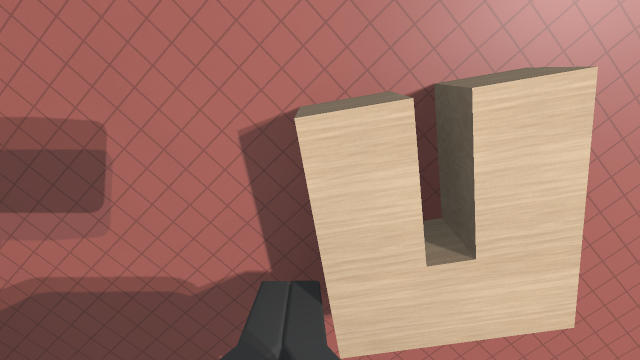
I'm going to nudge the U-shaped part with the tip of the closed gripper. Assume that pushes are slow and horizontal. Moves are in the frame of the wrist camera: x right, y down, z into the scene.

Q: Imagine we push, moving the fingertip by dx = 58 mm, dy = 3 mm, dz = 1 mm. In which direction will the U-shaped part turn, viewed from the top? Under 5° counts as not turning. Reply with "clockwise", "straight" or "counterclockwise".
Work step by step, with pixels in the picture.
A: The push goes from (291, 297) to (457, 304).
In the picture, it goes mostly right.
The center of mass is at (433, 219).
The push's line passes below the center of mass.
Pushing right, below the center of mass, turns it counterclockwise.
Answer: counterclockwise
